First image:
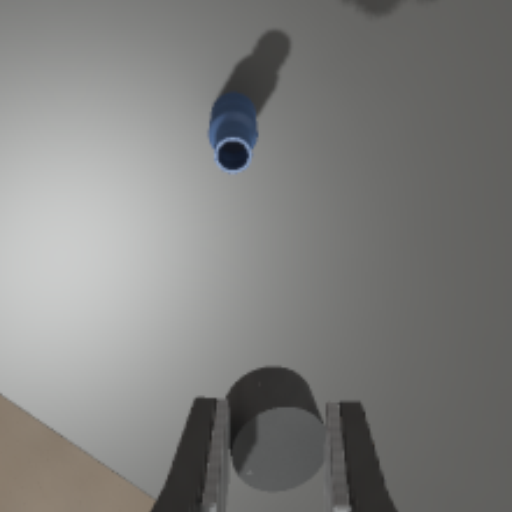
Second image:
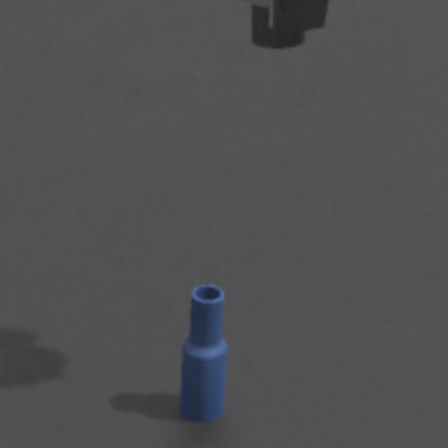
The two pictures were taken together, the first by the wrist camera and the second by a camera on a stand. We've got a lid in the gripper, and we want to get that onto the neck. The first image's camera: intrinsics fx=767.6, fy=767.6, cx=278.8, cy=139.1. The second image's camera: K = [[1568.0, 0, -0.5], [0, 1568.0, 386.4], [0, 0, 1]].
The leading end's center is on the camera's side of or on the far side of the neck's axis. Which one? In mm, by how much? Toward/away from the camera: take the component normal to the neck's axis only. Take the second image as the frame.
Far side, 17.7 mm
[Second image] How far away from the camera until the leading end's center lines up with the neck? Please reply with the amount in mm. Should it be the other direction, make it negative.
-17.7
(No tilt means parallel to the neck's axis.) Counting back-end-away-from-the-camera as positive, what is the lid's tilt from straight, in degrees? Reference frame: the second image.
7 degrees
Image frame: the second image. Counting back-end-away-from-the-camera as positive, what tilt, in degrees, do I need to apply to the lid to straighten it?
-7 degrees
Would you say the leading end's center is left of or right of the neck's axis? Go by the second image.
Right
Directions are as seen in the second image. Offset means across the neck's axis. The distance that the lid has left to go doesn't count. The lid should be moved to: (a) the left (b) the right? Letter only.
a
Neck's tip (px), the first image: (232, 155)
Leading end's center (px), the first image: (268, 405)
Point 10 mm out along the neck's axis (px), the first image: (232, 165)
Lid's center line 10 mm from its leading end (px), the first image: (277, 437)
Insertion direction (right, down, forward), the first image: [-0.05, -0.27, 0.96]
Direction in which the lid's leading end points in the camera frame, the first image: [-0.18, -0.27, 0.94]
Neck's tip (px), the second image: (207, 293)
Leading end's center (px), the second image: (278, 40)
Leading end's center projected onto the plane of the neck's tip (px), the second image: (260, 270)
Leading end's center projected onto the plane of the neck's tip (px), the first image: (256, 230)
